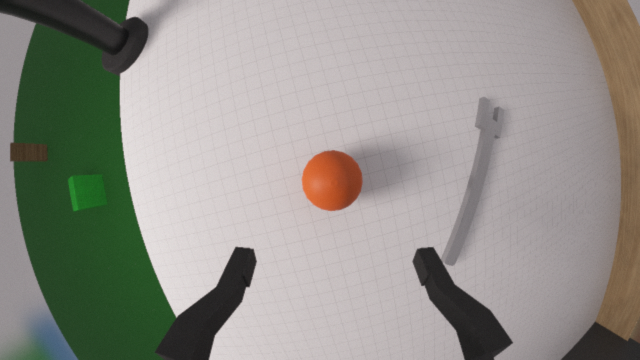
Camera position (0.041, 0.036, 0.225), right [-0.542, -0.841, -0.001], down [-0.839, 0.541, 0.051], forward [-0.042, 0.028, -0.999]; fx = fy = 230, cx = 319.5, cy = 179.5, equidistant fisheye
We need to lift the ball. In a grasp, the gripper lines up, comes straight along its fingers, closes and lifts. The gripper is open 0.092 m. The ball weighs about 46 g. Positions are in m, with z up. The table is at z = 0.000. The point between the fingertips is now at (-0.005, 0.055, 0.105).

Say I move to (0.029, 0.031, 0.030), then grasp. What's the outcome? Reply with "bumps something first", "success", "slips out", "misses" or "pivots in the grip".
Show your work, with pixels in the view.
Open fingertips: (279, 176) and (385, 178)
Their height above the table: 0.030 m
Way in: clear.
The fingers overlap it by 0.024 m from their tips.
Width at the pads: 0.051 m
Once gripped, the pads press on it about 10° from head-on.
Weight: about 46 g
Center of mass: (332, 180)
The pads can hold that.
Answer: success
